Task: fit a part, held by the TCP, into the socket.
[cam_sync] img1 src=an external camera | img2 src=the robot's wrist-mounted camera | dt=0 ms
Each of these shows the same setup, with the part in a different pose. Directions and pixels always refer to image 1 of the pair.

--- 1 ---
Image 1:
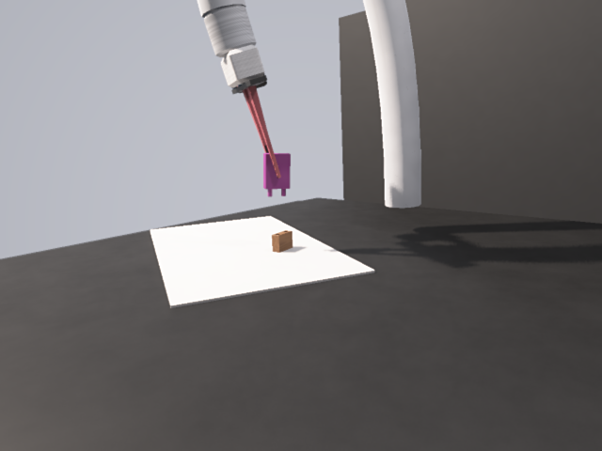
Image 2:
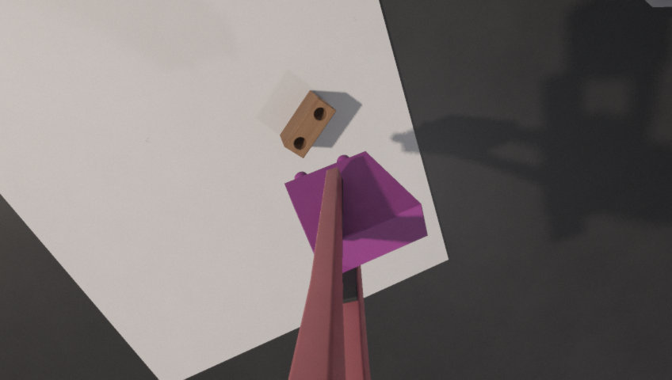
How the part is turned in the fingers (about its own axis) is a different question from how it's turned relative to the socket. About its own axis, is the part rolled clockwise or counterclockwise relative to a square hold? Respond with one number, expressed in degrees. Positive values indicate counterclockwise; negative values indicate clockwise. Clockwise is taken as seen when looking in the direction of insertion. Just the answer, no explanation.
0
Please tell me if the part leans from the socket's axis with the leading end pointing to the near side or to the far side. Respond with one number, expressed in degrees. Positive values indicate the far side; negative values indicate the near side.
3
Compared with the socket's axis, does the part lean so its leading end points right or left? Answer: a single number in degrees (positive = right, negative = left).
-3
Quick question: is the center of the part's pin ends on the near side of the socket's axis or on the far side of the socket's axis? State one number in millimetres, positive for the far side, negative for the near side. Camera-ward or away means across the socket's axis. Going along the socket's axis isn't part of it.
-3.6
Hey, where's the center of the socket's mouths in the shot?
(281, 232)
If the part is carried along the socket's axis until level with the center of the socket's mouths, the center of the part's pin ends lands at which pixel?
(278, 233)

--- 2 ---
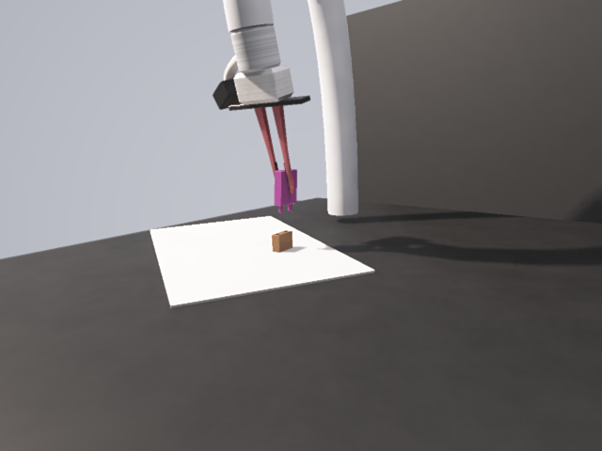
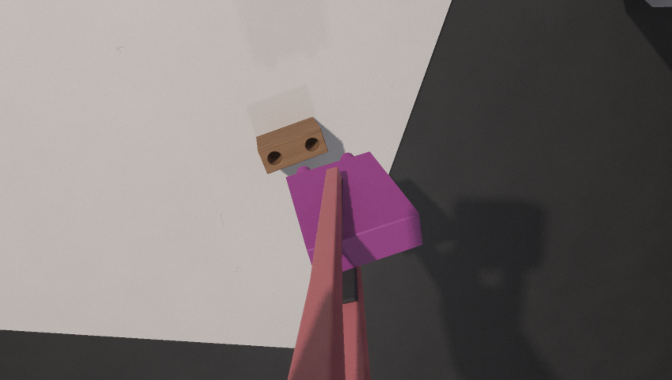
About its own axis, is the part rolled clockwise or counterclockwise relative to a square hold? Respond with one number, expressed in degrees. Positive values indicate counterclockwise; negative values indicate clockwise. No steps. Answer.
-4
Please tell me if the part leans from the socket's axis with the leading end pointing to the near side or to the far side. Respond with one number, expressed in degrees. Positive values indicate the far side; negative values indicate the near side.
3
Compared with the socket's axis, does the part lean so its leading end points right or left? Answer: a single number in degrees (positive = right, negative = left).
-4
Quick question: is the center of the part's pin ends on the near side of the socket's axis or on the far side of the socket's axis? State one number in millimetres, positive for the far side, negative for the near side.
7.6
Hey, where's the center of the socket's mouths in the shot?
(281, 232)
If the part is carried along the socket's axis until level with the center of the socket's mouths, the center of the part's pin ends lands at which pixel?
(286, 231)

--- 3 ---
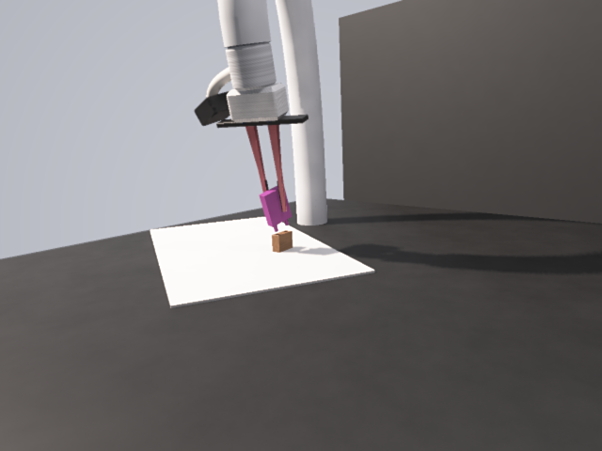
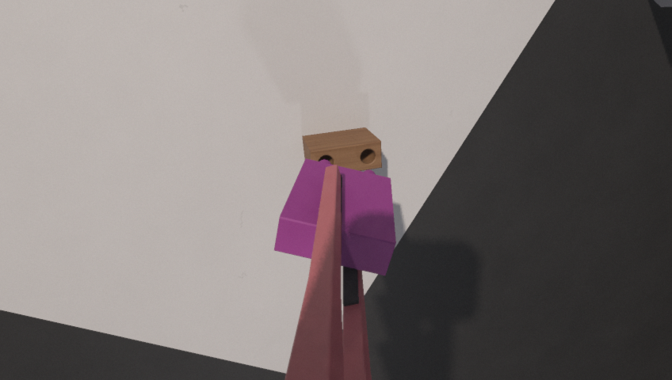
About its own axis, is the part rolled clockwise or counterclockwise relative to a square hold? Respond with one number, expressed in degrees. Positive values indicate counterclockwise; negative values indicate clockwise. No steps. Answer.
-28
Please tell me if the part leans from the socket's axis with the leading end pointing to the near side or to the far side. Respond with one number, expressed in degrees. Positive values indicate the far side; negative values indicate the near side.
15
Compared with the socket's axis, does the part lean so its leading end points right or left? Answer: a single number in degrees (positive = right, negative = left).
11
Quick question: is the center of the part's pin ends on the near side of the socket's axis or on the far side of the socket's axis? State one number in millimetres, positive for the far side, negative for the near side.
-2.9
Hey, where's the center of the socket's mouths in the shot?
(281, 232)
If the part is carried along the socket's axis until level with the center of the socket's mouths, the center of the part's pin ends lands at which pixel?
(282, 233)

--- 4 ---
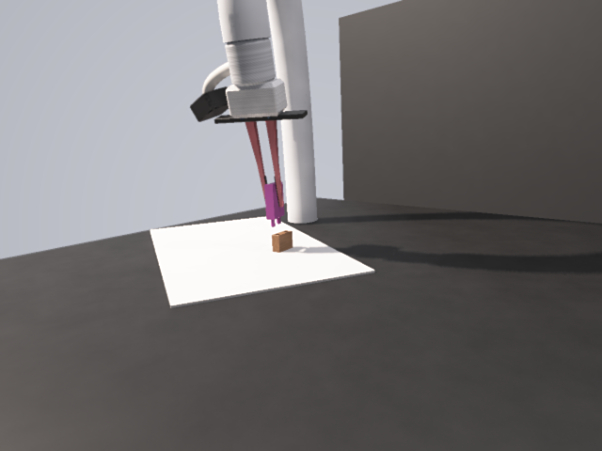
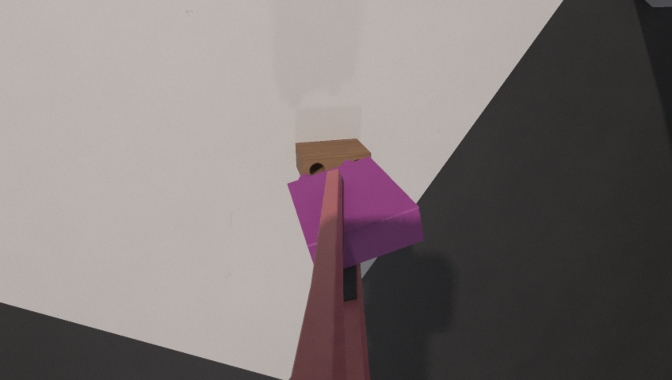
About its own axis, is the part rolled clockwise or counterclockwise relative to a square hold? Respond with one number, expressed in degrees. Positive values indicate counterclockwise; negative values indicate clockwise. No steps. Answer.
-3
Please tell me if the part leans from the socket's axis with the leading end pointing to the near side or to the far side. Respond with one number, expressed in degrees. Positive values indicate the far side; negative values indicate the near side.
0
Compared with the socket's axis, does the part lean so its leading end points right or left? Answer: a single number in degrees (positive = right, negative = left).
0
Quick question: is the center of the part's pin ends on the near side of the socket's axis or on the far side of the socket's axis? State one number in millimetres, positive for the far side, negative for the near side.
-4.0
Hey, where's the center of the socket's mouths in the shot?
(281, 232)
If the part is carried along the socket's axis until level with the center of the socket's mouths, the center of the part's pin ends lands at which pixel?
(276, 233)

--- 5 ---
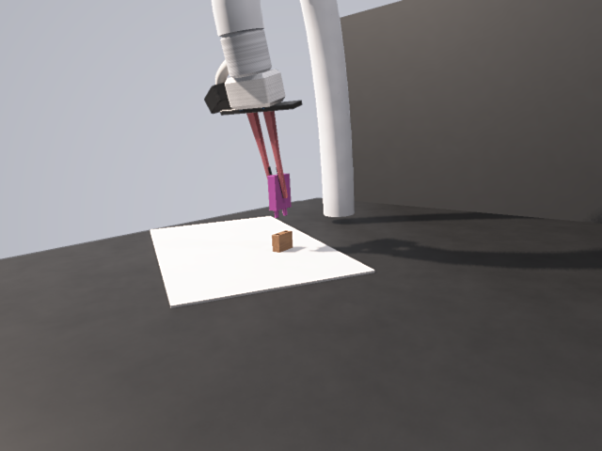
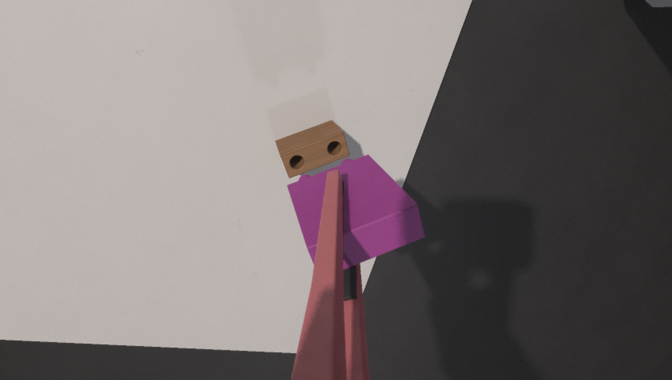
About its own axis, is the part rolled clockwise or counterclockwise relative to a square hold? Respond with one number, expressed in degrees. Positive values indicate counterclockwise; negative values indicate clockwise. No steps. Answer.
0
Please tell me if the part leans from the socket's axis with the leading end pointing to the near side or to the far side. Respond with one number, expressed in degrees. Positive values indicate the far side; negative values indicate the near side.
0
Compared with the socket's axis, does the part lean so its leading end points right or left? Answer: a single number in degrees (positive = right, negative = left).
0
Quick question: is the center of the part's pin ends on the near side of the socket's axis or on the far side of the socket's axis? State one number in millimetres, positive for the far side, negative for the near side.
0.0
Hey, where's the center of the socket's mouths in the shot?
(281, 232)
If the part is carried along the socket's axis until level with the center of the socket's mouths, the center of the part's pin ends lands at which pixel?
(281, 232)

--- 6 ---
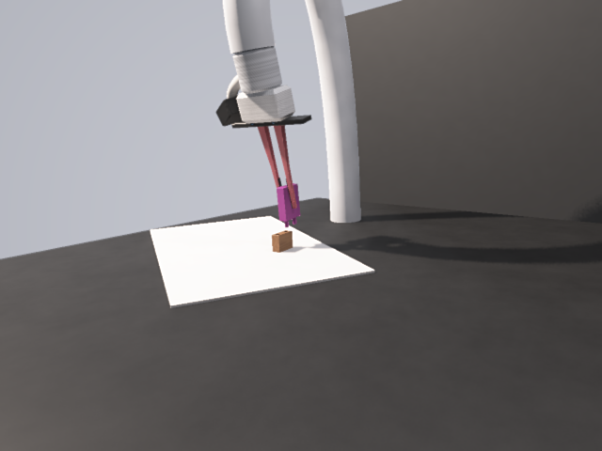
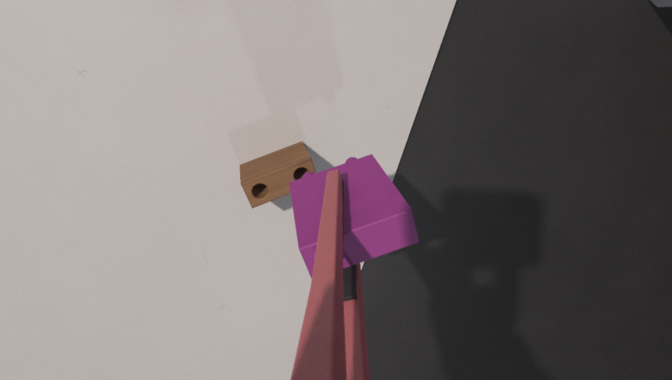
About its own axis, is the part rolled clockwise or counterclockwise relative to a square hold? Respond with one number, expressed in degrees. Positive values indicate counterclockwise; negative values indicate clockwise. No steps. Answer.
0
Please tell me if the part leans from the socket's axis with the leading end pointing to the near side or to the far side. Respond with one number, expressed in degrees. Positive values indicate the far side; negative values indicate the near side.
4
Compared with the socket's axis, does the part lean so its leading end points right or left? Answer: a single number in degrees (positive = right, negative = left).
2
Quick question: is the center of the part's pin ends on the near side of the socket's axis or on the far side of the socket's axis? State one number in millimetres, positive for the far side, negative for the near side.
16.3
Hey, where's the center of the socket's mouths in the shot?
(281, 232)
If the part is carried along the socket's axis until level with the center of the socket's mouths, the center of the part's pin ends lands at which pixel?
(291, 229)
